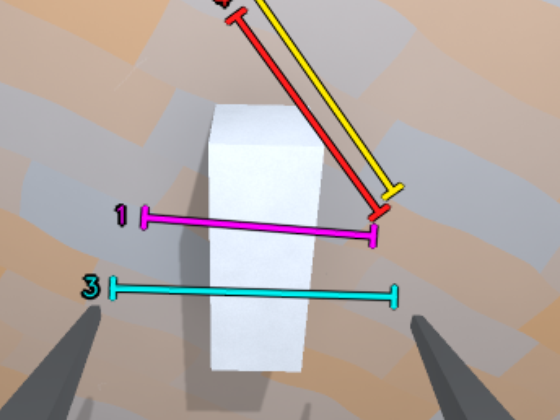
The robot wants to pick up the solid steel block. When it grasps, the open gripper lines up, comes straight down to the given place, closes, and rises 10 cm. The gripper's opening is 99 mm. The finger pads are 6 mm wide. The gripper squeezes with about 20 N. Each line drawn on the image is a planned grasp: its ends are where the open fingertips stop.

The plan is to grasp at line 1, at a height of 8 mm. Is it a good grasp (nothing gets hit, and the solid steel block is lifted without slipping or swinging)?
Yes.
